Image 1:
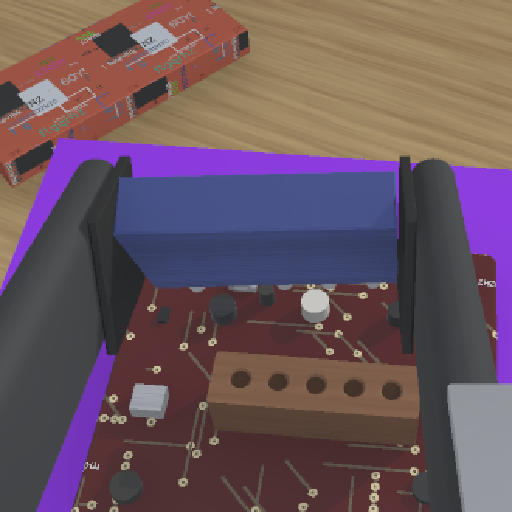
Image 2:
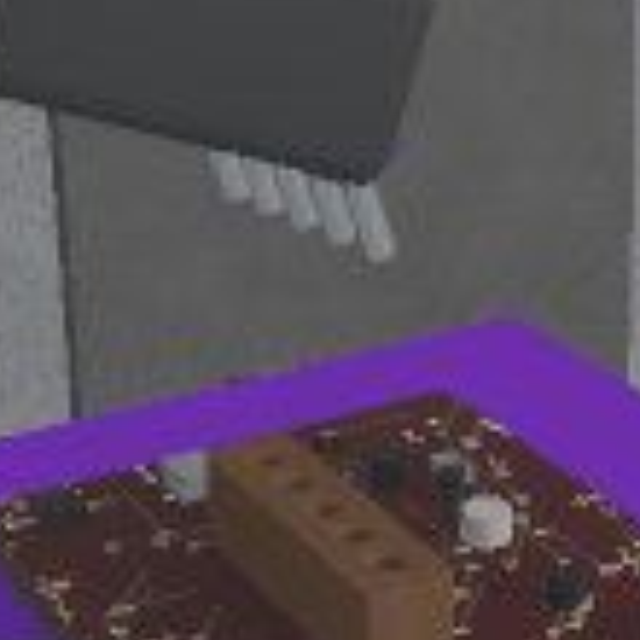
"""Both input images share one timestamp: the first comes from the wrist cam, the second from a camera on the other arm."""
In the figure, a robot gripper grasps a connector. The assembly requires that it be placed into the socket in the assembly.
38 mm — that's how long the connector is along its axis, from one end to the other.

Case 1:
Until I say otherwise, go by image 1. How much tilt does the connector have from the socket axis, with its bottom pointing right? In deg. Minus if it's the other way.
5
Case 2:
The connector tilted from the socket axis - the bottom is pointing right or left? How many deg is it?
Right, 5°
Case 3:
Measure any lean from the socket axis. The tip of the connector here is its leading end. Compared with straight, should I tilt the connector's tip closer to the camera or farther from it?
Closer to the camera.
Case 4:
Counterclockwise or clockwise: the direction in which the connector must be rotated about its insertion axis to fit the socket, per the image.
clockwise
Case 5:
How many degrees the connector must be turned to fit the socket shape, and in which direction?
5° clockwise
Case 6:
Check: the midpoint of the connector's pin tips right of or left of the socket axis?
Left
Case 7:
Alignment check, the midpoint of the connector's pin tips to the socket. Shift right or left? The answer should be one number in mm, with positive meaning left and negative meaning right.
-4.4
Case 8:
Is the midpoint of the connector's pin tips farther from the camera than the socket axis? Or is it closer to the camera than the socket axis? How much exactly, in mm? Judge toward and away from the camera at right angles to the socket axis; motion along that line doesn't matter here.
Farther, 2.1 mm
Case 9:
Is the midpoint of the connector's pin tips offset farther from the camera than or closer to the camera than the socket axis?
Farther
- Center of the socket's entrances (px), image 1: x=315, y=384
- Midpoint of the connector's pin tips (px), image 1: x=285, y=281
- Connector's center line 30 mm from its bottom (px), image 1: x=262, y=222
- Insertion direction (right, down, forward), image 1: [-0.02, 0.64, 0.77]
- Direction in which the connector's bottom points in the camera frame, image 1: [0.03, 0.39, 0.92]
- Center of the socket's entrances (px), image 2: x=323, y=507
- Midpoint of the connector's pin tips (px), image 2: x=306, y=222
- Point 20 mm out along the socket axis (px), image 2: x=320, y=358
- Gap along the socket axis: 35.6 mm
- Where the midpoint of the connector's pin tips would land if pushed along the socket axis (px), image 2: x=314, y=490
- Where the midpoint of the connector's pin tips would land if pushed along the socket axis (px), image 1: x=293, y=377
